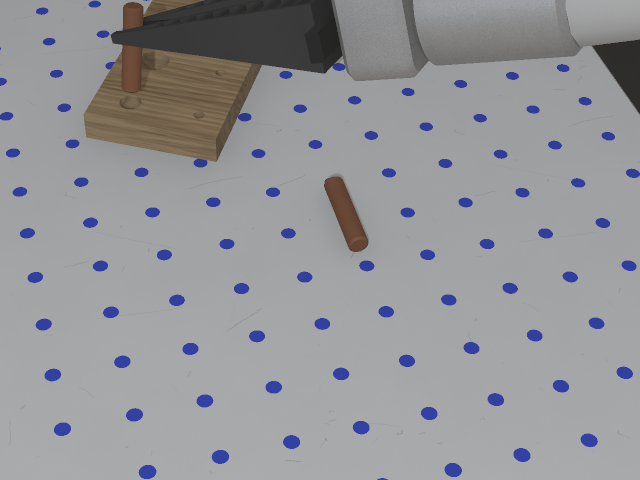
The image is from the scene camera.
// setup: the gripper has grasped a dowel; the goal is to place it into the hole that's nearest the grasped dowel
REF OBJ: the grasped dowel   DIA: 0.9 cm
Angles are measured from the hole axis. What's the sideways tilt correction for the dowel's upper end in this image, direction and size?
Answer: Left, 6.0°
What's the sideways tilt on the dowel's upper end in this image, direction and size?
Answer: Right, 6.0°
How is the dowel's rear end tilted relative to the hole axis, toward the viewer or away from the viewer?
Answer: away
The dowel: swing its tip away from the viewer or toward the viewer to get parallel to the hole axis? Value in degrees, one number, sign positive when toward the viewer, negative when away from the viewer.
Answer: -11.9
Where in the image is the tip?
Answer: (131,89)
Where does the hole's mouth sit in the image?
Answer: (130,102)
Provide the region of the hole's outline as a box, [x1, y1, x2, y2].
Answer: [119, 95, 141, 109]
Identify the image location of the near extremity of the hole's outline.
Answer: (131,109)
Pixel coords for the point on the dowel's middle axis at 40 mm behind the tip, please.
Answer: (133,7)
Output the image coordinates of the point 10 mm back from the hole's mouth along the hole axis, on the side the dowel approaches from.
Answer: (129,85)
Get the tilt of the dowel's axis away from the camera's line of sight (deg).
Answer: 64.2°
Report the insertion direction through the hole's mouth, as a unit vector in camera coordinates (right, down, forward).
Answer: [-0.03, 0.72, 0.70]
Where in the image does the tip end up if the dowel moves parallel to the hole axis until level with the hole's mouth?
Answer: (132,102)
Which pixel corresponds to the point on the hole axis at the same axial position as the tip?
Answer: (129,89)
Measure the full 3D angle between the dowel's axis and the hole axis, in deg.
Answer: 13.3°
